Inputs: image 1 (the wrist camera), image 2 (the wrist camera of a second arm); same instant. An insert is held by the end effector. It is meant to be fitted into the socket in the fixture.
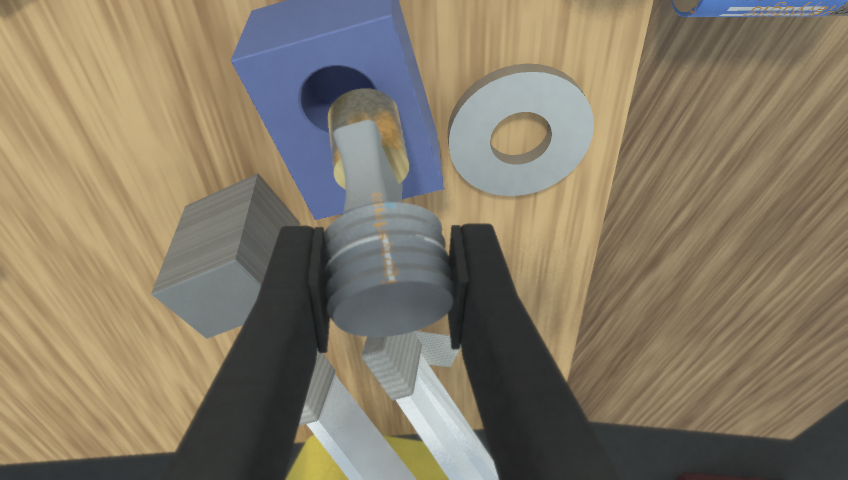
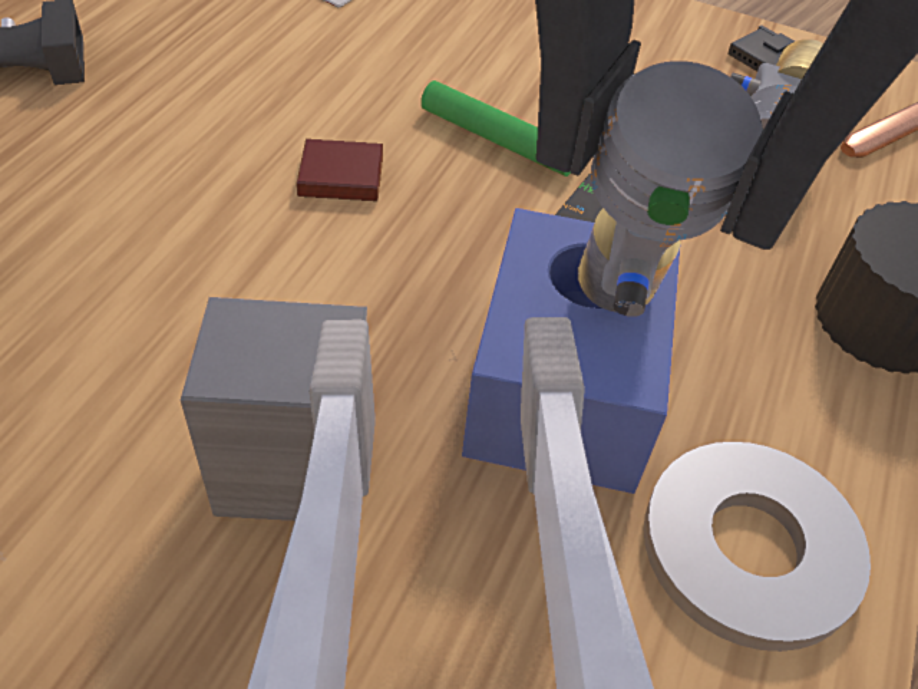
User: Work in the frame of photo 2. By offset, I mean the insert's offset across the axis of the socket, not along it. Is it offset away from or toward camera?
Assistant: Toward
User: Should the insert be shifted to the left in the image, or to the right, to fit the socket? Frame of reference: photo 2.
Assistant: It should be shifted to the left.
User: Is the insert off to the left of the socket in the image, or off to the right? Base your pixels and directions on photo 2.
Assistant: It's off to the right.
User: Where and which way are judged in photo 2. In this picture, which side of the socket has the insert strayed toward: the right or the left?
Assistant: It has strayed toward the right.
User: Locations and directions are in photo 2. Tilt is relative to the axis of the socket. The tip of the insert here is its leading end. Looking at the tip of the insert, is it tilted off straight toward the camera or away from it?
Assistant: Away
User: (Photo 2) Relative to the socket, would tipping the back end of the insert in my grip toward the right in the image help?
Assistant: No
